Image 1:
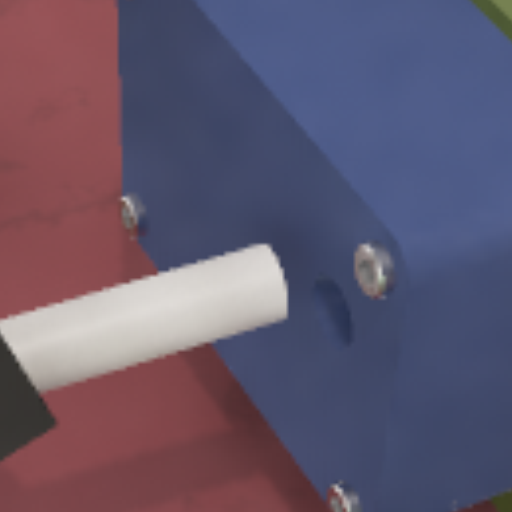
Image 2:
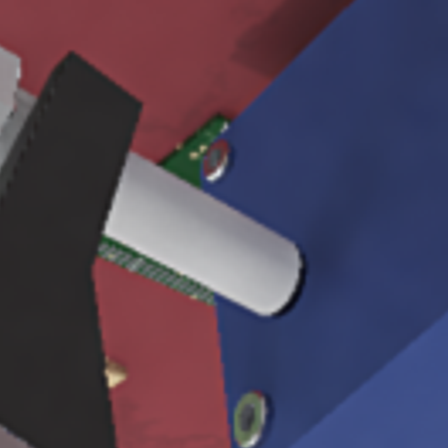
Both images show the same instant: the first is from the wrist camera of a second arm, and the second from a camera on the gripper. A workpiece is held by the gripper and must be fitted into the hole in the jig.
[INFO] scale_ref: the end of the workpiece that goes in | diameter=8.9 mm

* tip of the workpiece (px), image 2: (274, 276)
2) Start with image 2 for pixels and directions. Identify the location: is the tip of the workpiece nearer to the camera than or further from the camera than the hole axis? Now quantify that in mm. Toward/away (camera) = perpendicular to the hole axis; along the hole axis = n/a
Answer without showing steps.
nearer, 6 mm
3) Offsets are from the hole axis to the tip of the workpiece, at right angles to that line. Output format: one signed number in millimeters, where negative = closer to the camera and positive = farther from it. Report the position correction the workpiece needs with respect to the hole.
6
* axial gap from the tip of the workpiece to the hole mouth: 6 mm
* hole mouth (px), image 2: (283, 279)
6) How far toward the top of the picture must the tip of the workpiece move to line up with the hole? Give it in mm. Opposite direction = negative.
0
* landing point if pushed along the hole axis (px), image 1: (318, 266)
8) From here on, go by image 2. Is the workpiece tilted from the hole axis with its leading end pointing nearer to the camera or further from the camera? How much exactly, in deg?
further, 2 deg
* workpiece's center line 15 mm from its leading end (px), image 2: (189, 230)
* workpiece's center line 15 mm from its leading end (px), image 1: (151, 318)
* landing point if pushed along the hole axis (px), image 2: (308, 288)
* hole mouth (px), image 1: (332, 312)
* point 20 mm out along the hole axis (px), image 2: (165, 237)
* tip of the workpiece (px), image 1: (273, 281)
